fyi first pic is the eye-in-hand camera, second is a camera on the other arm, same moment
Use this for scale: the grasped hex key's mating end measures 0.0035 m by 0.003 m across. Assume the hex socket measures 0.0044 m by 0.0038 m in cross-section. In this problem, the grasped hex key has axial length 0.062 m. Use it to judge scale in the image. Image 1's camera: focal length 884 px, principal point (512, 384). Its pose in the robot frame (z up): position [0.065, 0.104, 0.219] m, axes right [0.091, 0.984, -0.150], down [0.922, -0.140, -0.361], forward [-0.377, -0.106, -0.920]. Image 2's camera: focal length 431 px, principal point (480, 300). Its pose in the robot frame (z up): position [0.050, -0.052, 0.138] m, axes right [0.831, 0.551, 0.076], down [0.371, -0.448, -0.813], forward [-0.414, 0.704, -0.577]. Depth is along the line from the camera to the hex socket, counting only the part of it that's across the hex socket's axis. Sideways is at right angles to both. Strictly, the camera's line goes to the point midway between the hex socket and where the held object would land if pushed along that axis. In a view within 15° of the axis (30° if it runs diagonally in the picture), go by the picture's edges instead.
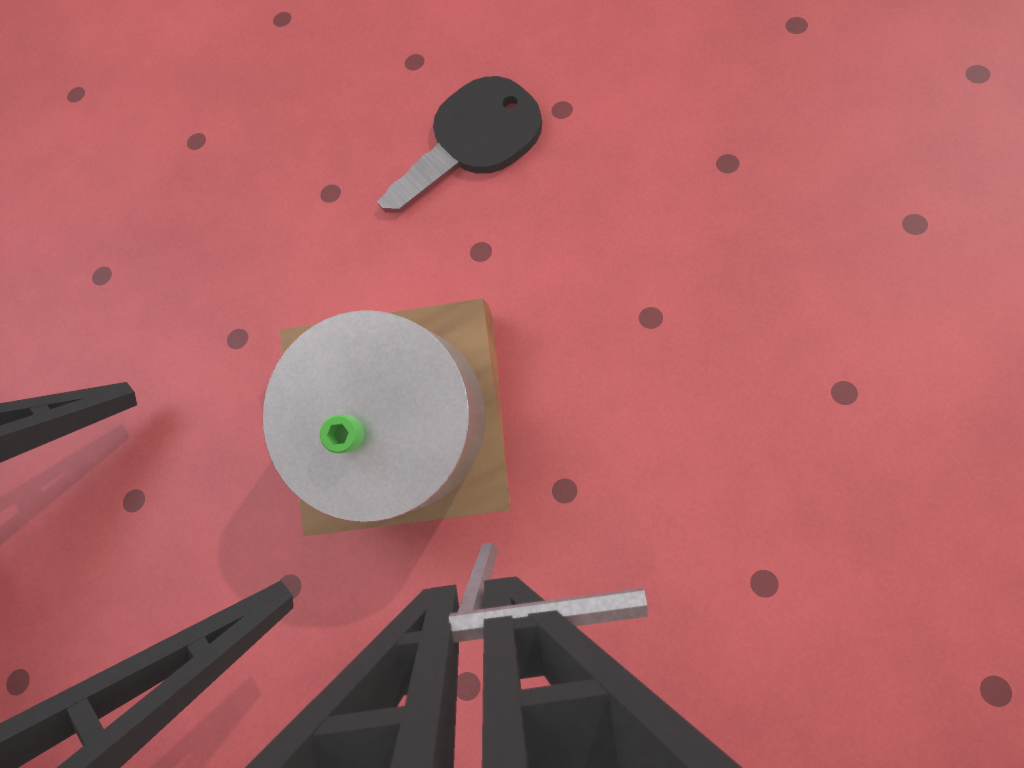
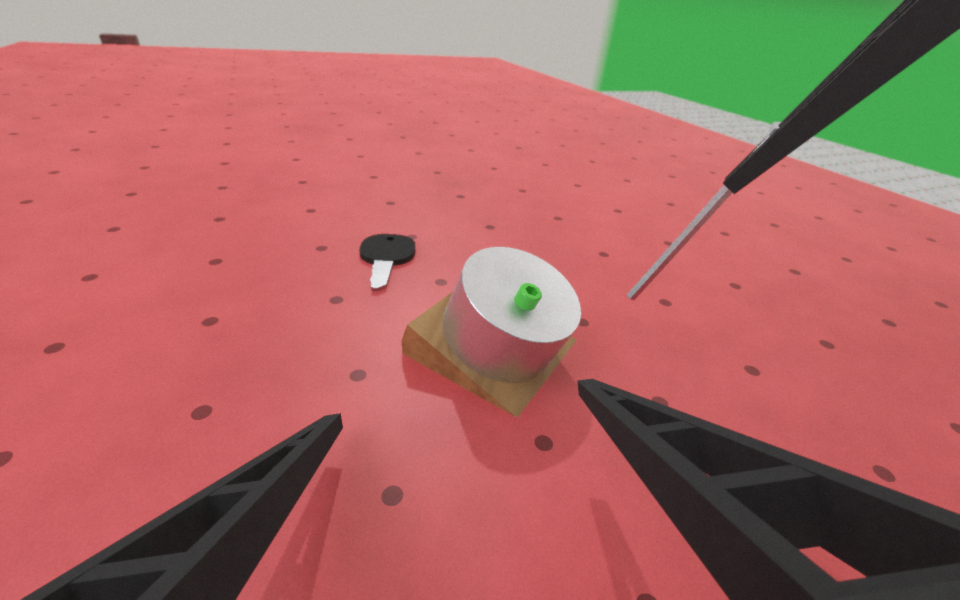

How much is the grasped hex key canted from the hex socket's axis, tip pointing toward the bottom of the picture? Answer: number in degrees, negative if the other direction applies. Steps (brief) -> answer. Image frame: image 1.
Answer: Tip at (488, 551)
50 mm back along its center line: (471, 608)
If it were straight, that would be at (433, 602)
The difference has a component of 5.4 px toward the bottom of the picture
At about 7.95 px/mm, that's 5.4 / 7.95 = 0.7 mm
Its back end leans asin(0.7 / 50) = 1° that way, so its tip points toward the top of the picture
=> -1

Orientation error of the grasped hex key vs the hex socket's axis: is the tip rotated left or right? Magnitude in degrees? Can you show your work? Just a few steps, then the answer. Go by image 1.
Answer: Tip at (488, 551)
50 mm back along its center line: (471, 608)
If it were straight, that would be at (433, 602)
The difference has a component of 37.8 px right
At about 7.74 px/mm, that's 37.8 / 7.74 = 4.9 mm
Its back end leans asin(4.9 / 50) = 6° that way, so its tip points left
=> 6° left

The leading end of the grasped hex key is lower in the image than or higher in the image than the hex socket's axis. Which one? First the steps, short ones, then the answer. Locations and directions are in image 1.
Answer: Tip at (488, 551), hex socket at (337, 434)
Gap along the axis ≈ 2.3 mm
Pushed straight in, it lands at (490, 549)
Its miss has a component of 114.4 px toward the bottom of the picture
Scale that way ≈ 5.32 px/mm
Offset = 114.4 / 5.32 = 21.5 mm
=> lower

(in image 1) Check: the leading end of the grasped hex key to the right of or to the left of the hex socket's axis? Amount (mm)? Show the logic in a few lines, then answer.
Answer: Tip at (488, 551), hex socket at (337, 434)
Gap along the axis ≈ 2.3 mm
Pushed straight in, it lands at (490, 549)
Its miss has a component of 153.3 px right
Scale that way ≈ 5.19 px/mm
Offset = 153.3 / 5.19 = 29.5 mm
=> 29.5 mm right

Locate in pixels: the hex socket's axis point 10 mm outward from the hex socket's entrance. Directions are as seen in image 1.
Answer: (320, 434)

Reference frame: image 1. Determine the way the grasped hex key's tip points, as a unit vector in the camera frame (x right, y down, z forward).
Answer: [0.02, 0.04, 1.00]

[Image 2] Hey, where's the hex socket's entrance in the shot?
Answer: (531, 290)

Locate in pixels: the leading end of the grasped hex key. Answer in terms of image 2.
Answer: (630, 297)

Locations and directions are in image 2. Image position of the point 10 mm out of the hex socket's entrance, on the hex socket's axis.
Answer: (545, 267)

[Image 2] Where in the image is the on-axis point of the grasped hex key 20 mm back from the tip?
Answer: (670, 252)

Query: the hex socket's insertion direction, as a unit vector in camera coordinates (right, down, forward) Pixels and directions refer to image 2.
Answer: [-0.33, 0.66, 0.68]

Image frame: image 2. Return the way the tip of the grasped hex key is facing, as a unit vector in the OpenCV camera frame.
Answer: [-0.40, 0.68, 0.61]

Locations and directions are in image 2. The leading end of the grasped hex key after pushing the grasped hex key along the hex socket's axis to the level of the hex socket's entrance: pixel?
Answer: (626, 301)

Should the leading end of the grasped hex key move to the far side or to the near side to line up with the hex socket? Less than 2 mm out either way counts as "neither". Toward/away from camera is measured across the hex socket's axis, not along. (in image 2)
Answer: near side

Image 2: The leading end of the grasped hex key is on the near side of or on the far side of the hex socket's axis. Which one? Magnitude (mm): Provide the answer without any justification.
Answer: 25.2 mm to the far side
